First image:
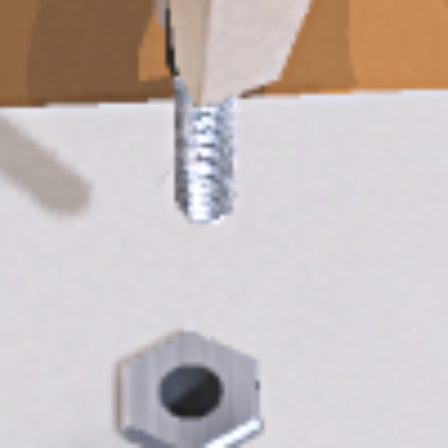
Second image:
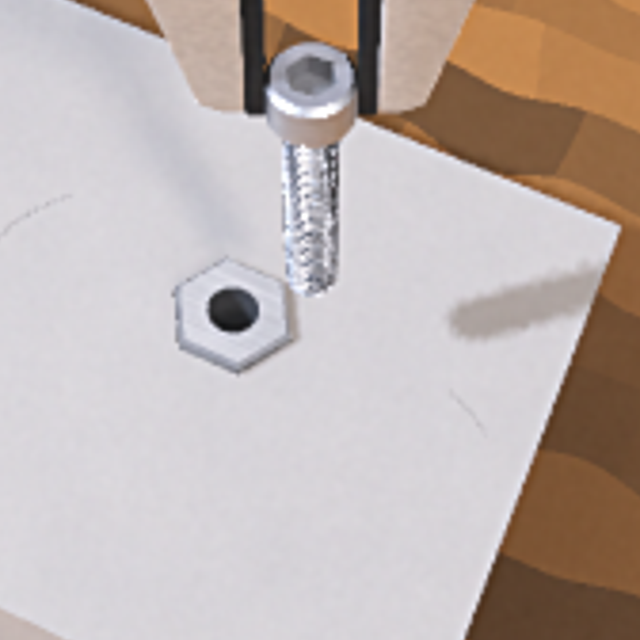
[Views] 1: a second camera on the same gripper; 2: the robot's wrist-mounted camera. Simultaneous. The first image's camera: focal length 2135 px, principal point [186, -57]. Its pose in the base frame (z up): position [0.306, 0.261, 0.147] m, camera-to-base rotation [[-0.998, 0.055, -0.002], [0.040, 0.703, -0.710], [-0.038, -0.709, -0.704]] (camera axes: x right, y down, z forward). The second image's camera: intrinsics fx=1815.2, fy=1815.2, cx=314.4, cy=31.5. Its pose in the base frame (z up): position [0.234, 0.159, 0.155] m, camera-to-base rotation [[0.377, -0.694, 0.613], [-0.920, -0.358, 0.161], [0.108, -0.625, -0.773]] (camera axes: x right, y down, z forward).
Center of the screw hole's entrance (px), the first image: [190, 391]
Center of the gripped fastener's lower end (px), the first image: [205, 200]
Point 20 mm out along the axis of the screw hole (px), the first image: [178, 205]
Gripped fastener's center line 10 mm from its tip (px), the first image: [206, 111]
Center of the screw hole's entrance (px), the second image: [233, 309]
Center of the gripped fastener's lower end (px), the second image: [311, 275]
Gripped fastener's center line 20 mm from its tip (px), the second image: [311, 117]
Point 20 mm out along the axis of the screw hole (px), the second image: [252, 171]
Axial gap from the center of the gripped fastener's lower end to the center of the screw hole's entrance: 12.4 mm
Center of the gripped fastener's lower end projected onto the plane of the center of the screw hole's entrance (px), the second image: [295, 355]
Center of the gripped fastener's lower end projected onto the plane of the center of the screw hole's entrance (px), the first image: [210, 312]
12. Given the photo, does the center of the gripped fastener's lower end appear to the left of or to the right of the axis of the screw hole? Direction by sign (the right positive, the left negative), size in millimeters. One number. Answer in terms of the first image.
1.7
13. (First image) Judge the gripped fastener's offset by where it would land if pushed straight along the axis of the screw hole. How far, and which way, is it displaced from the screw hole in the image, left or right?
1.7 mm right
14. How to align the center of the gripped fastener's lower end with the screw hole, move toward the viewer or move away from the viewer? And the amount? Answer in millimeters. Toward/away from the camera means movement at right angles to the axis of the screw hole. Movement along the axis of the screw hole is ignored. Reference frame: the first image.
Toward, 6.2 mm
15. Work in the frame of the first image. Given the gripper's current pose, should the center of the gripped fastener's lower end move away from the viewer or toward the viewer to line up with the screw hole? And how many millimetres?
Toward, 6.2 mm
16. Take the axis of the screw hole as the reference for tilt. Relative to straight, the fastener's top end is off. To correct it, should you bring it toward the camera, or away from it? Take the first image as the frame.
away
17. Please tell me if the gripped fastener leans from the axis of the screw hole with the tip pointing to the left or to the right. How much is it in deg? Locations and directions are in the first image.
Left, 2 degrees
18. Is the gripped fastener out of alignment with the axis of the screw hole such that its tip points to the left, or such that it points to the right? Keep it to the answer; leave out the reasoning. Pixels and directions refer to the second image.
Right
